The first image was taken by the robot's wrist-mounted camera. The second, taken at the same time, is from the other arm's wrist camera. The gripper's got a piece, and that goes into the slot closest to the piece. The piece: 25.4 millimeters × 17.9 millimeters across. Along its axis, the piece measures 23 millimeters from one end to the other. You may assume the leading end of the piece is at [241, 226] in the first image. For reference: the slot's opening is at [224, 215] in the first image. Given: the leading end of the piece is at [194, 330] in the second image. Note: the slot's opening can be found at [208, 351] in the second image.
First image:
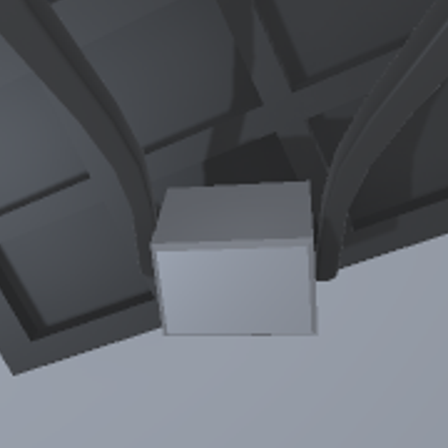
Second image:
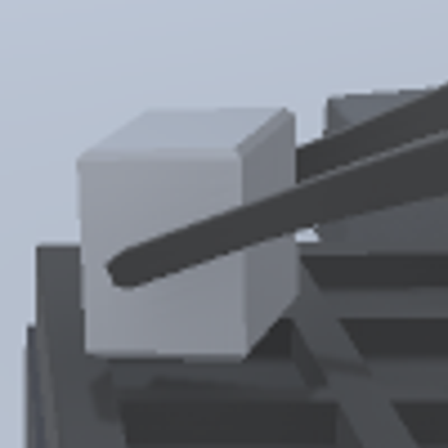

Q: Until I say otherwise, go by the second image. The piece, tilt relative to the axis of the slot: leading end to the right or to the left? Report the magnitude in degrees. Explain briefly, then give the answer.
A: Leading end at [194, 330]
20 mm back along its center line: [189, 156]
If it were straight, that would be at [201, 155]
The difference has a component of 11.6 px to the left
At about 9.14 px/mm, that's 11.6 / 9.14 = 1.3 mm
Its rear end leans asin(1.3 / 20) = 4° that way, so its leading end points to the right
Answer: Right, 4°

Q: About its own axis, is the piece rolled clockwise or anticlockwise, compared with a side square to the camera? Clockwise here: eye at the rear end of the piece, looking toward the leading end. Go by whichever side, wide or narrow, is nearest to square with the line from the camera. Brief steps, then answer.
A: Across its leading end, its midline runs from [127, 329] to [264, 332]
Square to the camera, that would run from [124, 334] to [266, 327]
So it's rolled about 15° clockwise
Answer: Clockwise

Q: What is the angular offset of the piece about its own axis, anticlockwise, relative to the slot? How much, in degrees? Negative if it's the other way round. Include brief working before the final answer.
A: Across its leading end, its midline runs from [127, 329] to [264, 332]
Matched to the slot, that would run from [124, 335] to [265, 325]
So it's rolled about 20° clockwise
Answer: -20

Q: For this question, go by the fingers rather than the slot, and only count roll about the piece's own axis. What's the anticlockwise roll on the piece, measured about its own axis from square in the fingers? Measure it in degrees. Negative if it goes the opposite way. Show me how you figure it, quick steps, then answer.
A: Across its leading end, its midline runs from [127, 329] to [264, 332]
Square in the fingers, that would run from [129, 327] to [262, 333]
So it's rolled about 5° anticlockwise
Answer: 5

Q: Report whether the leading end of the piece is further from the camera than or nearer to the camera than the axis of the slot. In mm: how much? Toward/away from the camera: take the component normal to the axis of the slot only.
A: Nearer, 3.1 mm
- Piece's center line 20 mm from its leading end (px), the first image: [235, 282]
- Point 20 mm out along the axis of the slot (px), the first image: [212, 263]
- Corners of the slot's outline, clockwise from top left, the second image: [99, 320], [292, 318], [330, 387], [114, 388]
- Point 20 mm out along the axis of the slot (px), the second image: [214, 179]
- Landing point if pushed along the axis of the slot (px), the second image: [193, 358]
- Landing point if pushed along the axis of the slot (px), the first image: [242, 219]

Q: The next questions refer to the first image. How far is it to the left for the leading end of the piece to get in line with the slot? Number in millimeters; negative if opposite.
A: 3.5
